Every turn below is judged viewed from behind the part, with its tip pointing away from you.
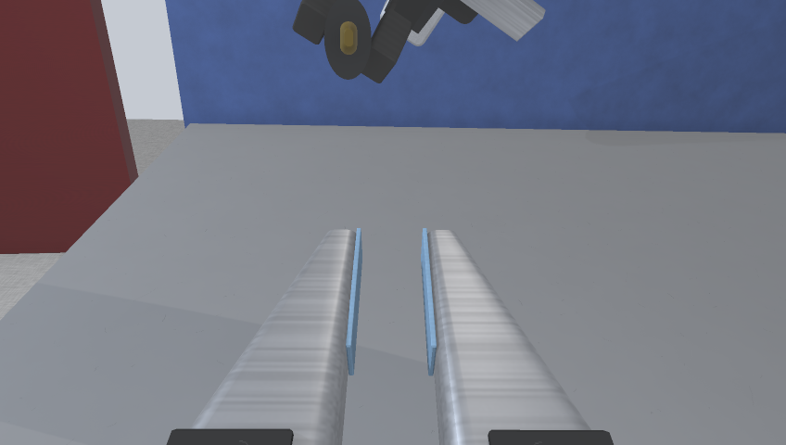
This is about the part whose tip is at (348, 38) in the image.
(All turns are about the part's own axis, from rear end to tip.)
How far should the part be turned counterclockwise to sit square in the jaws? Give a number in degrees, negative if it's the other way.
28.9
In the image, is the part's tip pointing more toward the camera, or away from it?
Toward
